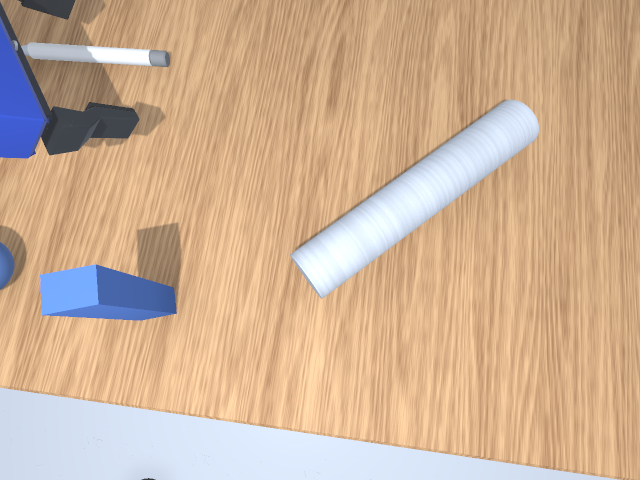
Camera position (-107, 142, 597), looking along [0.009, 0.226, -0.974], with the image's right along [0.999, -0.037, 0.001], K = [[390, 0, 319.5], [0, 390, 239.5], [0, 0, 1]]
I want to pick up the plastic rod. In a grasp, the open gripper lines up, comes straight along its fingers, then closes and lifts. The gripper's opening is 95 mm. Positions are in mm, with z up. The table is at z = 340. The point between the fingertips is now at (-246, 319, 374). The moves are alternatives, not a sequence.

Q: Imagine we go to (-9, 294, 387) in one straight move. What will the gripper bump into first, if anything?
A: Nothing

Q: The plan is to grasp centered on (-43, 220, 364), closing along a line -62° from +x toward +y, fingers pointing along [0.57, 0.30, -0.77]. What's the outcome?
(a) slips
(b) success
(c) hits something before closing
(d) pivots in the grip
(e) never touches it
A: b

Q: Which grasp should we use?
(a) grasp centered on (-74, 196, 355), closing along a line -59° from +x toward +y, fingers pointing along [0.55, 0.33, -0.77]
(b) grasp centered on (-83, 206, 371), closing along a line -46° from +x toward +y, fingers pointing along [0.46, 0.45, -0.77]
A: (a)

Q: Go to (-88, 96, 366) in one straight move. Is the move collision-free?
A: No.

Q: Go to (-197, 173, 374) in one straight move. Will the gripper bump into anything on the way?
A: Yes.

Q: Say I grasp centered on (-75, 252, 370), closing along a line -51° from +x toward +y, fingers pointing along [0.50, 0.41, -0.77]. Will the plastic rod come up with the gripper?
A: No

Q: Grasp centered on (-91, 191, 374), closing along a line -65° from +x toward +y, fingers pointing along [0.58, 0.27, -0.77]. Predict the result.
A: It slips out of the fingers as they lift.

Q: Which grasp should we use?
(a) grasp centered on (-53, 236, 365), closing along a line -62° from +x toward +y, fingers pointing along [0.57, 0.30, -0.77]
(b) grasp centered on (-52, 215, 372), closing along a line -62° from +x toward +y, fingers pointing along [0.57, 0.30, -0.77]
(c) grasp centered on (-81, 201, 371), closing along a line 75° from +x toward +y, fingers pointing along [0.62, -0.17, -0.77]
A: (a)

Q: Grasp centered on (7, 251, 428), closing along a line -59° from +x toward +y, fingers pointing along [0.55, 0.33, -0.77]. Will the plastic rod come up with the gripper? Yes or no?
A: No

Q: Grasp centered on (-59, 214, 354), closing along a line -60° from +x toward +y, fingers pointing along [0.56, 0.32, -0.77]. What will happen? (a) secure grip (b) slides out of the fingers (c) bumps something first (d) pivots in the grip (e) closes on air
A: a

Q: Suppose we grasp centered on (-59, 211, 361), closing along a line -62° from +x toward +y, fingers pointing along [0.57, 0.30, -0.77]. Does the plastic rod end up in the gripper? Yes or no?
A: Yes

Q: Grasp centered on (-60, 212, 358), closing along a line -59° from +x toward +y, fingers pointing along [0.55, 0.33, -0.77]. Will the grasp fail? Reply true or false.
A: false
